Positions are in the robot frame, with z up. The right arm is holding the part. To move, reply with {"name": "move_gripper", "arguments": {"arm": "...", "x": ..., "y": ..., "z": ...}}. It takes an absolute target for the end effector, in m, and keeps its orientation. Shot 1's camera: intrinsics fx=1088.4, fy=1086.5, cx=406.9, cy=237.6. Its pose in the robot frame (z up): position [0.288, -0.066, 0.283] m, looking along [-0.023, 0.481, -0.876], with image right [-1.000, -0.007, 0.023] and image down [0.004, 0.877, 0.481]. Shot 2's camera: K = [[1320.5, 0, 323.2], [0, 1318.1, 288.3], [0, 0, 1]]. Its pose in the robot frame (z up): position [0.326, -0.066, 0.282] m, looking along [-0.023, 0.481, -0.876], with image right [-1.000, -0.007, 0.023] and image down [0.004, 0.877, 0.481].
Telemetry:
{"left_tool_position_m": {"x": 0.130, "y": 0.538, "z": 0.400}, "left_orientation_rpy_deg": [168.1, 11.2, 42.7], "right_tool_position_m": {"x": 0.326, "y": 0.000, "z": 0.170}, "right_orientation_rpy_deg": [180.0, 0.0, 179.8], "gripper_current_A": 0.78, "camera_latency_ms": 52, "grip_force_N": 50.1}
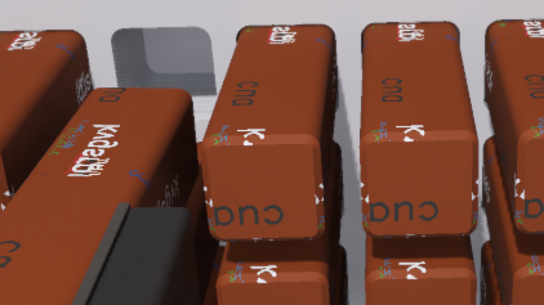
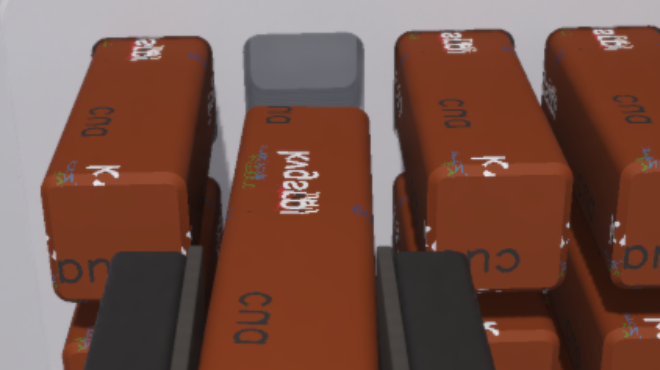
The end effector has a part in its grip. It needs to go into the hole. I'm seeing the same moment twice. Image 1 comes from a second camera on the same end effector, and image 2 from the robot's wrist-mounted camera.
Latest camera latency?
52 ms
